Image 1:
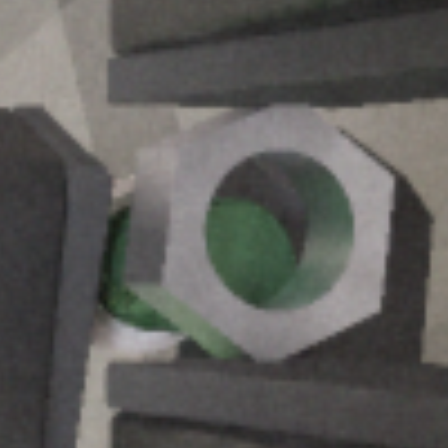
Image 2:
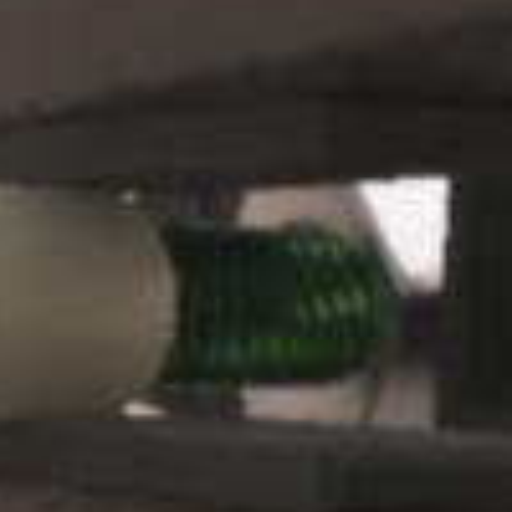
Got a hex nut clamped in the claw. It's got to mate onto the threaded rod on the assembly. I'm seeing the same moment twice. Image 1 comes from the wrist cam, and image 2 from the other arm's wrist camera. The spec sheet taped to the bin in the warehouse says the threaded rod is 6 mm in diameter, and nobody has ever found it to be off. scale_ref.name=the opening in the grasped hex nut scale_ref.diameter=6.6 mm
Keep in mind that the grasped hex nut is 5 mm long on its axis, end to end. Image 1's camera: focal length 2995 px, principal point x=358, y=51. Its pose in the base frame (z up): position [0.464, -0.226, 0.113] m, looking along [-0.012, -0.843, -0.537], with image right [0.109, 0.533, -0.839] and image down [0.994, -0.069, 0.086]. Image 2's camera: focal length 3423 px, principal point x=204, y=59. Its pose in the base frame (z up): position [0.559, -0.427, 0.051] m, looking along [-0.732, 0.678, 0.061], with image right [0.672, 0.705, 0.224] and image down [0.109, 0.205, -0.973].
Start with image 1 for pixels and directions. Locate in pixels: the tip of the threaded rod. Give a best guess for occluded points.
x=234, y=267
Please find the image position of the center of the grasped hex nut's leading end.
x=234, y=230
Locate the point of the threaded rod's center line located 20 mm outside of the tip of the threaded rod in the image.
x=439, y=272
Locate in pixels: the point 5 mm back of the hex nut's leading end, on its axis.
x=279, y=230
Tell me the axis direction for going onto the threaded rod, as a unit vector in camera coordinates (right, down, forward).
[-0.41, 0.06, 0.91]
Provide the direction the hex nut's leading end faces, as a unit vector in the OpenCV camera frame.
[-0.40, 0.05, 0.91]
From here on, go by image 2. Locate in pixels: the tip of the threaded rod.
x=328, y=309
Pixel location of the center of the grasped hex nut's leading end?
x=301, y=305
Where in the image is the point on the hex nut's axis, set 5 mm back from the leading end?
x=394, y=306
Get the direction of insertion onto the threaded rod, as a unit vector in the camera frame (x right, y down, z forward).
[-0.73, -0.06, -0.68]
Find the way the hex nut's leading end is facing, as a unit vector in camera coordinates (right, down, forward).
[-0.73, -0.06, -0.68]
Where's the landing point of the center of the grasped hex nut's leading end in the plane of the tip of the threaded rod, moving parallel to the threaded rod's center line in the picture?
x=298, y=305
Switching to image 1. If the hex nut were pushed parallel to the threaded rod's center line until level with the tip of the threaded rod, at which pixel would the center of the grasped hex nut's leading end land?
x=232, y=230
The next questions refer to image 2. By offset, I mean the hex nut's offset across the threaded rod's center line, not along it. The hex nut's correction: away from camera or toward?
Toward the camera.
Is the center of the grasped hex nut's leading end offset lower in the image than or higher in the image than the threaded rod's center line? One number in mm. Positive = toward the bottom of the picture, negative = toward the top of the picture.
-0.1
